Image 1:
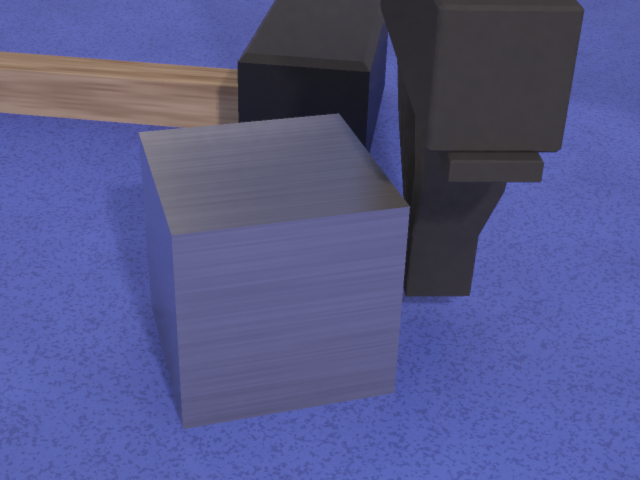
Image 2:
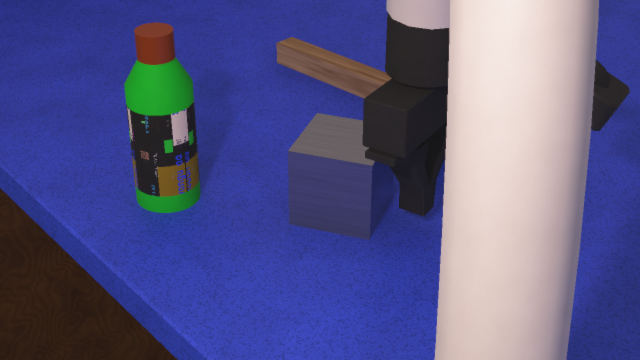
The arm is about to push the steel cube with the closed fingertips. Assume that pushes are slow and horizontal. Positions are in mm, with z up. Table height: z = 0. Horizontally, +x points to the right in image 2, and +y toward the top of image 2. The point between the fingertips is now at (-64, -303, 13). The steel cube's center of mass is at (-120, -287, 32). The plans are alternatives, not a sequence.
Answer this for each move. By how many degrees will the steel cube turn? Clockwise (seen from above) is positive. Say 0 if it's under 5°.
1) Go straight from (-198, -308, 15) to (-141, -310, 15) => -14
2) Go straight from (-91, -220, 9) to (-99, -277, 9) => 20
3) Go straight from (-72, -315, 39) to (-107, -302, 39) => 15
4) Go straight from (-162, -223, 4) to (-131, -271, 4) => 6
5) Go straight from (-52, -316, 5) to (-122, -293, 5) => 14
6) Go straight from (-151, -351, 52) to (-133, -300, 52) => 15
